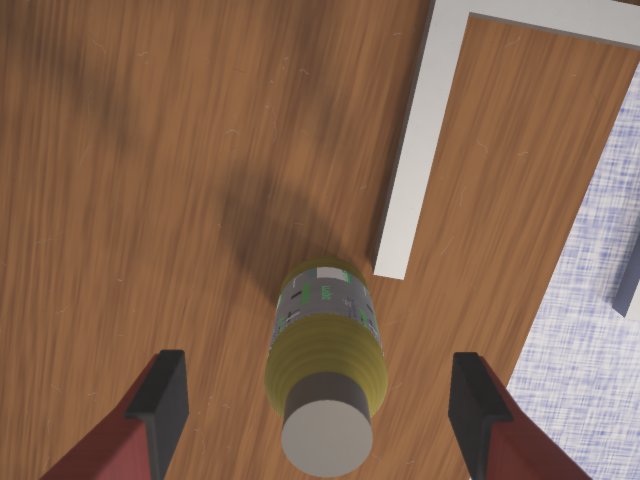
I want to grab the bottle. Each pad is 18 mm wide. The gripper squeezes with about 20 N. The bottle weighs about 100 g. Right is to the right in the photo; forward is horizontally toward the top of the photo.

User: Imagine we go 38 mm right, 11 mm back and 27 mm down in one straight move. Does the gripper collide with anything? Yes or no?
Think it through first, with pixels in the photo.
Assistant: Path of the gripper's tip: (318, 383) to (432, 369)
Height above the table: 114 mm to 87 mm
After 35 mm, a finger hits the bottle at (286, 423).
Answer: Yes
